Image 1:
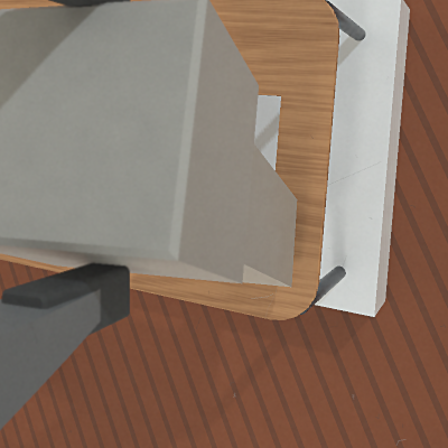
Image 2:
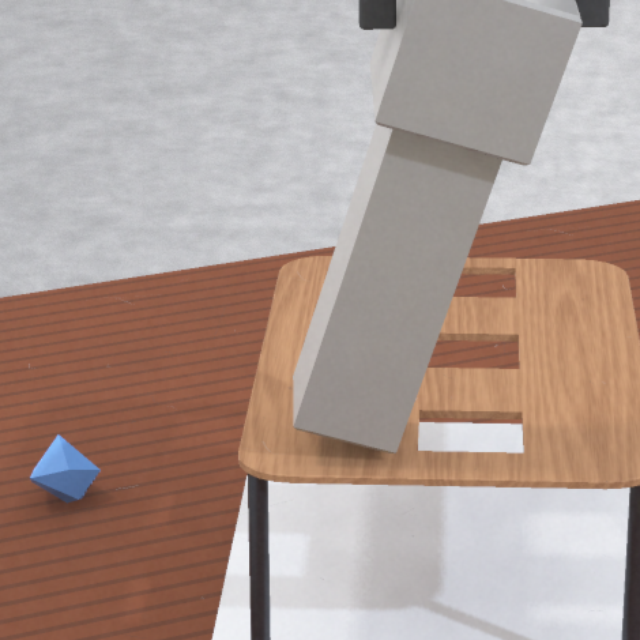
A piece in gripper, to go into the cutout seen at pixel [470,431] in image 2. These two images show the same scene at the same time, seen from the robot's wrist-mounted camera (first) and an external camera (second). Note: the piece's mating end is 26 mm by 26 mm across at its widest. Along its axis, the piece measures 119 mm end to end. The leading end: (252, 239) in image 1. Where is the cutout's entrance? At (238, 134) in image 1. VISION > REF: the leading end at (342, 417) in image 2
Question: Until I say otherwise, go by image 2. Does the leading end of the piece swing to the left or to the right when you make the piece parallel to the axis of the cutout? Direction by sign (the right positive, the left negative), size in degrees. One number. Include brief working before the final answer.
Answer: Leading end at (342, 417)
50 mm back along its center line: (403, 240)
If it were straight, that would be at (342, 223)
The difference has a component of 62.2 px to the right
At about 4.23 px/mm, that's 62.2 / 4.23 = 14.7 mm
Its rear end leans asin(14.7 / 50) = 17° that way, so its leading end points to the left
=> 17

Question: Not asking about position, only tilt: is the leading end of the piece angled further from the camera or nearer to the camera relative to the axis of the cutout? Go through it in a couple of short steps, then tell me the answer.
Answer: If it were straight, the piece would be seen about 67° from end-on
It's seen about 62° from end-on
Its rear end leans 67 - 62 = 5° nearer to the camera, so its leading end points further from the camera
=> further

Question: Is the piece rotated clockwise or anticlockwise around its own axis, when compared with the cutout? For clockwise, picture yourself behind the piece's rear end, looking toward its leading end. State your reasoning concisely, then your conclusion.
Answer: Across its leading end, its midline runs from (296, 406) to (388, 429)
Matched to the cutout, that would run from (296, 404) to (388, 431)
So it's rolled about 5° anticlockwise
=> anticlockwise

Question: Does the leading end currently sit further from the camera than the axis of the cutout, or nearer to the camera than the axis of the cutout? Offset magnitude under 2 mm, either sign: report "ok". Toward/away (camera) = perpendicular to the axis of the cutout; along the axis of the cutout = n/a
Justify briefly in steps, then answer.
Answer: Image 2: leading end at (342, 417), cutout at (470, 431)
Image 1: leading end at (252, 239), cutout at (238, 134)
Let g be the gap along the axis, d the offset away from image 2's camera, and s the offset to the right in image 2
s ≈ -31.9 mm
In image 2 it looks 2.5 mm out along the axis: 0.92 g + 0.39 d + 0.01 s = 2.5
In image 1 it looks -4.7 mm out along the axis: 0.36 g + 0.93 d - 0.05 s = -4.7
Solving: g = 7.1 mm, d = -9.5 mm
=> nearer
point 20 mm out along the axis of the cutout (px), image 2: (472, 356)
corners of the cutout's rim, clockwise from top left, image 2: (419, 410), (522, 411), (524, 452), (417, 450)
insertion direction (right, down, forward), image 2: [0.00, 0.91, 0.42]
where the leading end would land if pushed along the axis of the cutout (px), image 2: (342, 444)
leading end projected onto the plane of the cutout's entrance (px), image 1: (260, 236)
